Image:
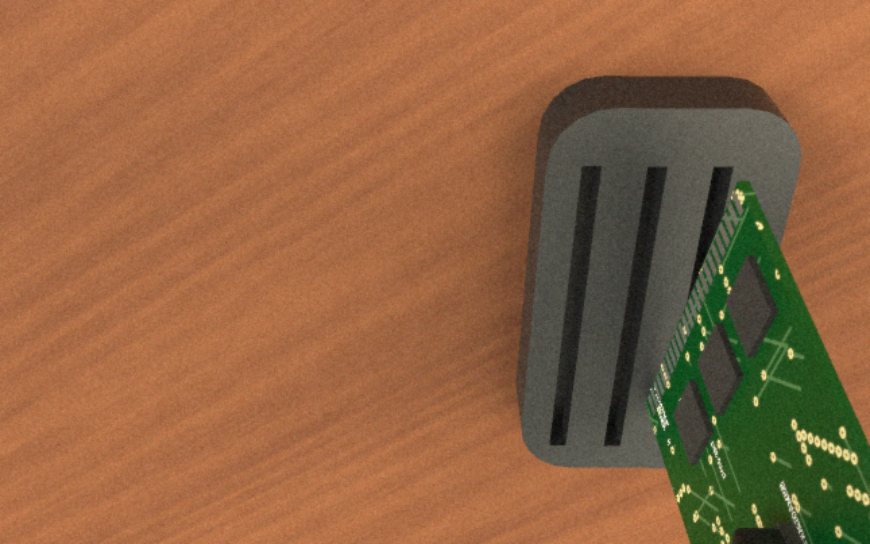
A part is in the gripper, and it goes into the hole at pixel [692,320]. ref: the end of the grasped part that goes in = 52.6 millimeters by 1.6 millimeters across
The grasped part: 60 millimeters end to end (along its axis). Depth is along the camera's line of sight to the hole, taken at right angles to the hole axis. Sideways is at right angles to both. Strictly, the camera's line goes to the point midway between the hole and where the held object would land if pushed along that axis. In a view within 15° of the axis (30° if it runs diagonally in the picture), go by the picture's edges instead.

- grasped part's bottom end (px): (689, 306)
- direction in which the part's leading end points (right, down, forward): [-0.14, -0.81, 0.56]
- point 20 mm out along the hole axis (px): (721, 396)
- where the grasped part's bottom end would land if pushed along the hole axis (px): (678, 276)
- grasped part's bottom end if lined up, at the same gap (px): (703, 350)

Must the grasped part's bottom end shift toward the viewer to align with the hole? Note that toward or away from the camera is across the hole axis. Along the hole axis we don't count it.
no

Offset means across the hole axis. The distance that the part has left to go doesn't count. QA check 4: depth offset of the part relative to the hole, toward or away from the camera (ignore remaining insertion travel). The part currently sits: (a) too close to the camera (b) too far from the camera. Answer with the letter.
a

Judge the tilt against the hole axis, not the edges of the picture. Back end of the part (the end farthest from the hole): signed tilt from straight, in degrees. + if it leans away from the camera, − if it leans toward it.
20°

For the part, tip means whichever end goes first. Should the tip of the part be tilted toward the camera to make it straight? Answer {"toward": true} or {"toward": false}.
{"toward": false}

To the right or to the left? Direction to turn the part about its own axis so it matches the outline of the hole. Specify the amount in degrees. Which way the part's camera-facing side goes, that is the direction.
left, 1°
